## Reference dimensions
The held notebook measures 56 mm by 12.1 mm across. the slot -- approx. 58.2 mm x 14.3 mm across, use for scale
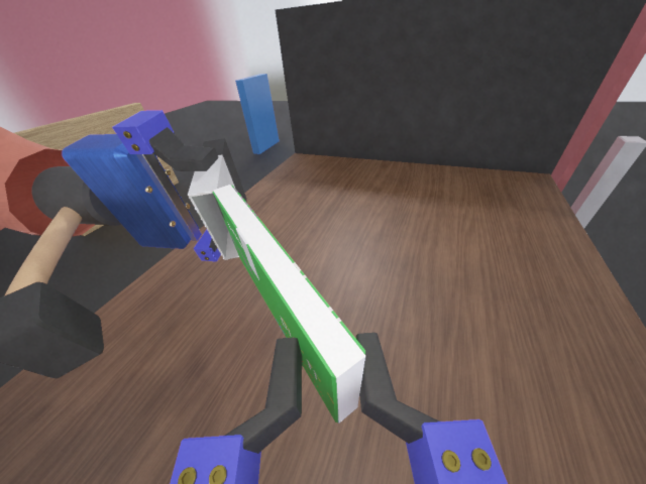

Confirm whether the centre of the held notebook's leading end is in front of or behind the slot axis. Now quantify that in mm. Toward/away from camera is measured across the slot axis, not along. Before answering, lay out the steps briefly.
Tip at (235, 224), slot at (221, 229)
Gap along the axis ≈ 5.1 mm
Pushed straight in, it lands at (236, 219)
Its miss has a component of 11.5 px toward the viewer
Scale that way ≈ 1.11 px/mm
Offset = 11.5 / 1.11 = 10.4 mm
Answer: in front, 10.4 mm

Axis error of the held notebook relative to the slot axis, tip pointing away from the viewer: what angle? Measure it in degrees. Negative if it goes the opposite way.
10

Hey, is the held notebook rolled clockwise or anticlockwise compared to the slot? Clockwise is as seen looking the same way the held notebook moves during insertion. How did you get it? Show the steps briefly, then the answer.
Across its tip, its midline runs from (228, 227) to (243, 221)
Matched to the slot, that would run from (228, 227) to (242, 221)
So it's rolled about 2° clockwise
Answer: clockwise

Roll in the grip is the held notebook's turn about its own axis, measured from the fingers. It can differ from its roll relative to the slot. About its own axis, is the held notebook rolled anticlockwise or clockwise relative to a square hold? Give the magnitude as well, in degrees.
anticlockwise, 1°

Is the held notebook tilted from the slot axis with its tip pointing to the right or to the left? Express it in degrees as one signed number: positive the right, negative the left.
-19

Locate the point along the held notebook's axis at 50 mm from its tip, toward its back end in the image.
(266, 271)

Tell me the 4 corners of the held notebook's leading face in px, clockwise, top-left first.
(213, 191), (230, 185), (253, 250), (240, 256)

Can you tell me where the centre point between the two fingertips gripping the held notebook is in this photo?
(327, 345)

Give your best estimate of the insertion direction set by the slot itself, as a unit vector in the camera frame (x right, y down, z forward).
[-0.21, -0.69, 0.69]
